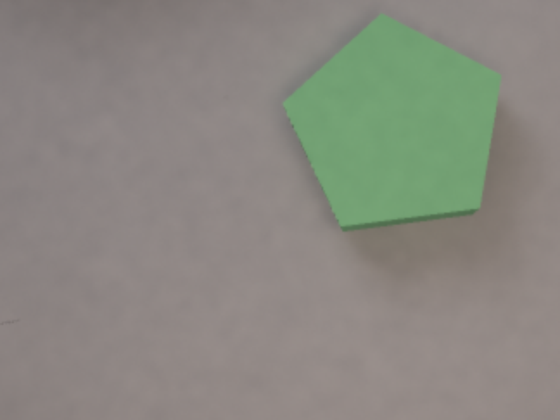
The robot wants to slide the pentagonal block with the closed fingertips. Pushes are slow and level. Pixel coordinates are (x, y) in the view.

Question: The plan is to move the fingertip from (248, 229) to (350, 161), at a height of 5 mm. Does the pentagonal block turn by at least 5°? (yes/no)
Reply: no
